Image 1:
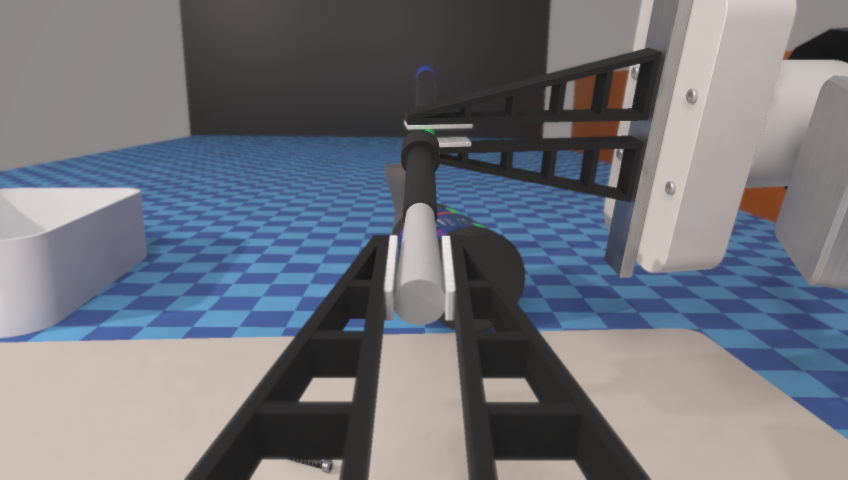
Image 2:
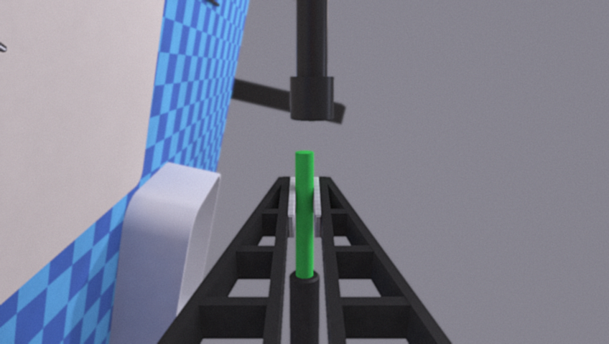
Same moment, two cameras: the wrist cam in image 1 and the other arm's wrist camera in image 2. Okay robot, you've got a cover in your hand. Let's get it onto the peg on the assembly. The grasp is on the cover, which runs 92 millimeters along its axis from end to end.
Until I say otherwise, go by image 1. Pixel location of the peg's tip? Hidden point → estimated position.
(427, 145)
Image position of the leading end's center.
(420, 147)
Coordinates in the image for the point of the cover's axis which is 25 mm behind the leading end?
(420, 175)
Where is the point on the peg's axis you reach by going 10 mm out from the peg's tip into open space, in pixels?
(427, 154)
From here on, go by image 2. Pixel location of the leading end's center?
(311, 119)
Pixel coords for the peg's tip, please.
(304, 152)
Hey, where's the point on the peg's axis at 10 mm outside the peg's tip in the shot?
(304, 116)
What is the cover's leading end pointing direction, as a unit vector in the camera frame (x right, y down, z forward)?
[0.00, 0.97, 0.23]
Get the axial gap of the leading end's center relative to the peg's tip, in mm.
9
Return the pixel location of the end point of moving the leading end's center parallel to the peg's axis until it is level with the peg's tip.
(311, 150)
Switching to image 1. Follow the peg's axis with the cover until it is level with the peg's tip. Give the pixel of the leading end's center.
(420, 139)
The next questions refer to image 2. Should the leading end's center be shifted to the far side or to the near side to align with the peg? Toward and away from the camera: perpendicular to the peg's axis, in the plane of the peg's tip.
near side
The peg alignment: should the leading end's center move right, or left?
left
